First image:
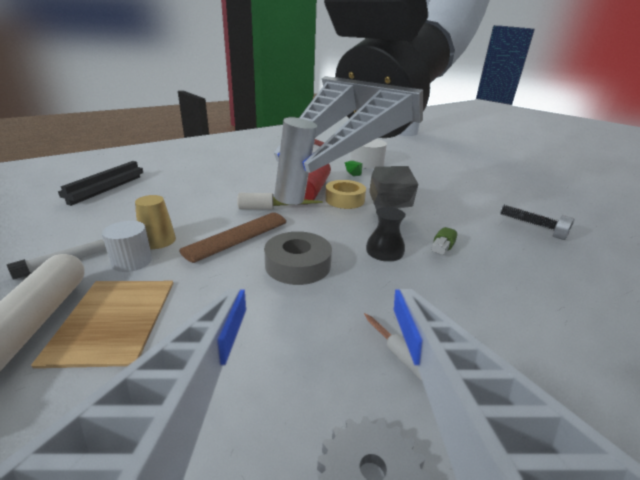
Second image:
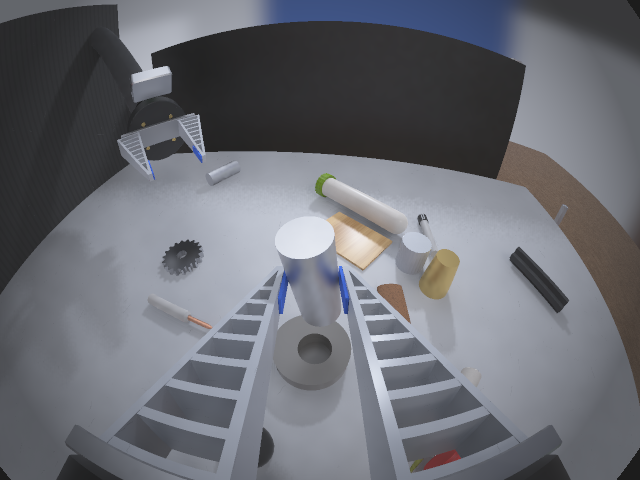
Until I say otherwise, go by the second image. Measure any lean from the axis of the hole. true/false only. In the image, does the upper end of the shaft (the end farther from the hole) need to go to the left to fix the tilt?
false
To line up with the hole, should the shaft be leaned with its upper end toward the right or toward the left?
Its upper end should be leaned toward the right.
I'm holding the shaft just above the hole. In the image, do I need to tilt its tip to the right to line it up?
No
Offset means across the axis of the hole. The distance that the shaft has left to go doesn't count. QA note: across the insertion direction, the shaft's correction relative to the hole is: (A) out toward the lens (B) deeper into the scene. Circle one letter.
A
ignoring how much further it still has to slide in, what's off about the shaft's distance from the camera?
it's too far
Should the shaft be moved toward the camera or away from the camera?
toward the camera
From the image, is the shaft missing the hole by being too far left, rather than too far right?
No
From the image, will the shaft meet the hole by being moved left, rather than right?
Yes
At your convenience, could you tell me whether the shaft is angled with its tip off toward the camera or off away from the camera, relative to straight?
Away
